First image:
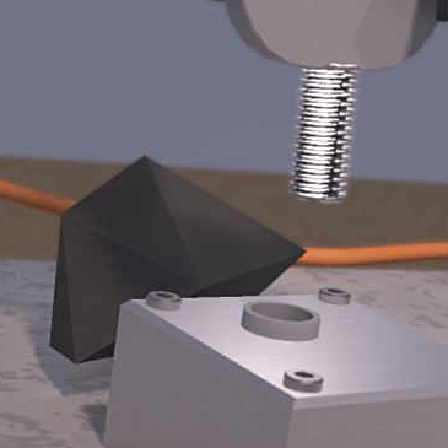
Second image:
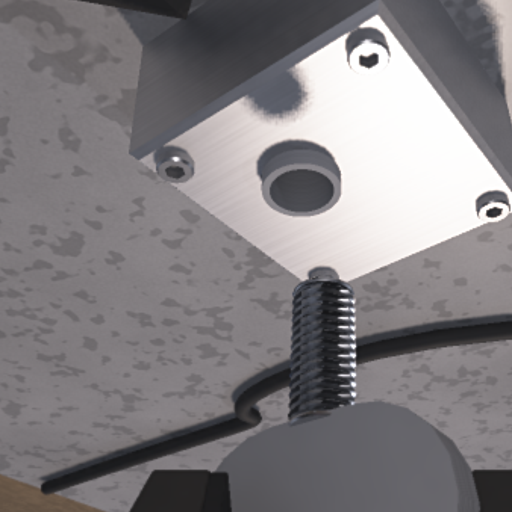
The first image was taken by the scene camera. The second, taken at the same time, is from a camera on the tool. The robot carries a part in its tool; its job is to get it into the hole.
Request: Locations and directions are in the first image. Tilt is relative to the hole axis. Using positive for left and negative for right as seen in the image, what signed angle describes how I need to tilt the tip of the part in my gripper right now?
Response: 2.8°
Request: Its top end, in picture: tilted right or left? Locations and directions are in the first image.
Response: left
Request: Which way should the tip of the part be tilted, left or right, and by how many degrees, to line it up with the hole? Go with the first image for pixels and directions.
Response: Left, 2.8 degrees
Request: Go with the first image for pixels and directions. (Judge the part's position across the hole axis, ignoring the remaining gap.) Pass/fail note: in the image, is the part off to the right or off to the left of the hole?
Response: Off to the right
